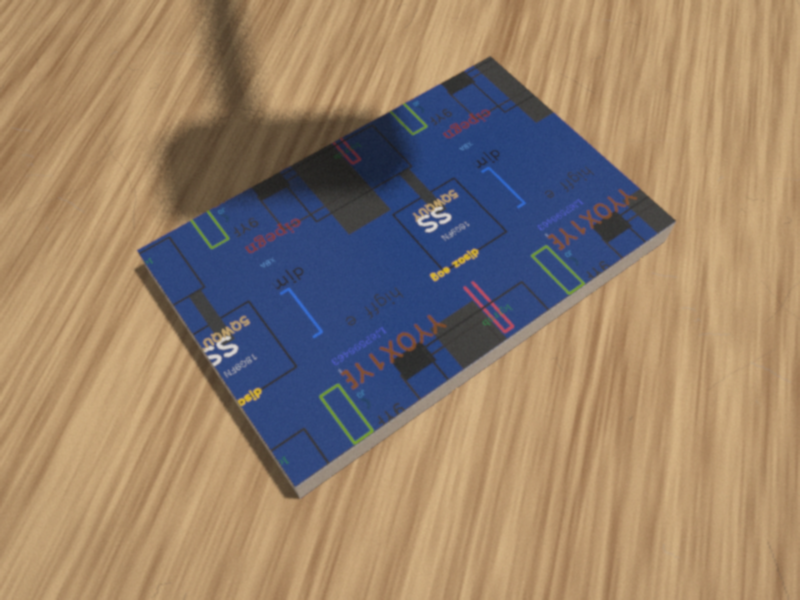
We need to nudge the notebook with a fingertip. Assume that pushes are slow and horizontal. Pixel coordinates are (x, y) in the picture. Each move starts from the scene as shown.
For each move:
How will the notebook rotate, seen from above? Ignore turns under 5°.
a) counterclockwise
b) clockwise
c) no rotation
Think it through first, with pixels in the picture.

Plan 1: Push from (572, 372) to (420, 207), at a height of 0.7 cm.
Center of mass: (408, 246)
Looking along the push, its line passes 1.1 cm right of the center of mass.
Pushing on the right turns it counterclockwise.
Answer: a

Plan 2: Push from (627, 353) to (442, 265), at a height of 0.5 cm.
Center of mass: (408, 246)
The line of the push goes through the center of mass.
That leaves almost no lever to turn it.
Answer: c

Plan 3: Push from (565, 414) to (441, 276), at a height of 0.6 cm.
Center of mass: (408, 246)
Looking along the push, its line passes 0.1 cm right of the center of mass.
That leaves almost no lever to turn it.
Answer: c

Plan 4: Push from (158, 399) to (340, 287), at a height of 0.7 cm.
Center of mass: (408, 246)
The line of the push goes through the center of mass.
That leaves almost no lever to turn it.
Answer: c

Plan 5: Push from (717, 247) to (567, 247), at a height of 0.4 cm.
Center of mass: (408, 246)
Looking along the push, its line passes 0.1 cm right of the center of mass.
The fingertip meets that side 53° from head-on, so it slides along it, and the force ends up right of the center of mass.
That turns it counterclockwise.
Answer: a

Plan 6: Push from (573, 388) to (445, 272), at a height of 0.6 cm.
Center of mass: (408, 246)
Looking along the push, its line passes 0.2 cm right of the center of mass.
That leaves almost no lever to turn it.
Answer: c

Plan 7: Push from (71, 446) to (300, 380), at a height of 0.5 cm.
Center of mass: (408, 246)
Looking along the push, its line passes 3.4 cm right of the center of mass.
Pushing on the right turns it counterclockwise.
Answer: a

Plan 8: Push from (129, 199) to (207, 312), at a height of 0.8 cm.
Center of mass: (408, 246)
Looking along the push, its line passes 6.2 cm right of the center of mass.
Pushing on the right turns it counterclockwise.
Answer: a
